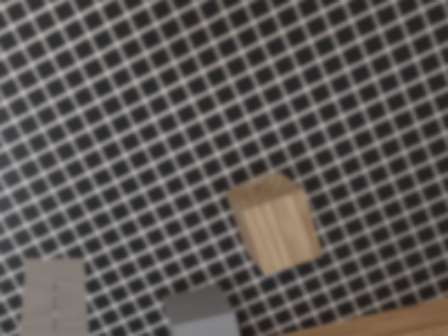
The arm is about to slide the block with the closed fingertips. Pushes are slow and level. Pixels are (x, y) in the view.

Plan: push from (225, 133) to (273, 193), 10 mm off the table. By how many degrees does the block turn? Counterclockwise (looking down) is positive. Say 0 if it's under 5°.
-22

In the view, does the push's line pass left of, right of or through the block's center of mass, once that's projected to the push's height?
Right of it

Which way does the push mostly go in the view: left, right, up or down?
down
